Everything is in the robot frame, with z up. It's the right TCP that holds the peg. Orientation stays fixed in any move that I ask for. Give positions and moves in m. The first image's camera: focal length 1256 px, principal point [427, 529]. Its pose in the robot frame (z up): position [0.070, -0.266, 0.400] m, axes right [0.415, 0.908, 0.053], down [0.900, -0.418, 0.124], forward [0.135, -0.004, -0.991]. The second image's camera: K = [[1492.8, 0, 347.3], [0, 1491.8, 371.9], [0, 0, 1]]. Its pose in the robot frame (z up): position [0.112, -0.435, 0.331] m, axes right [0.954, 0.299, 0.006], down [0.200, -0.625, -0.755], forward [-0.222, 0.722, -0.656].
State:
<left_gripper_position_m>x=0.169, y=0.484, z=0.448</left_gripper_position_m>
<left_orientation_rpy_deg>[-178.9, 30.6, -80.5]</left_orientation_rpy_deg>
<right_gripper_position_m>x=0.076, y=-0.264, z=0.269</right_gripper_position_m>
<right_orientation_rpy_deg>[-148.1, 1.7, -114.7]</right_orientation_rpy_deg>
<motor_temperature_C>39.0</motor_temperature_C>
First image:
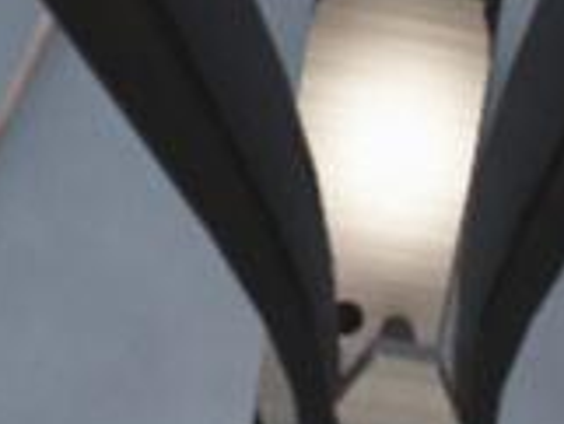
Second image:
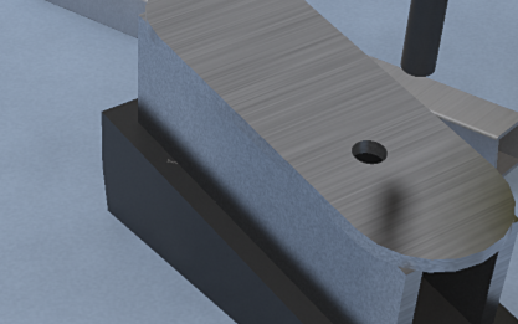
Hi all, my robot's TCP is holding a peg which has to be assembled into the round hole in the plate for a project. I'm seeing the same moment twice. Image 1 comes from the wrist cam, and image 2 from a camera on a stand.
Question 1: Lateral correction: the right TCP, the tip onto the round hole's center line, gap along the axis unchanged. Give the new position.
x=0.072, y=-0.270, z=0.269
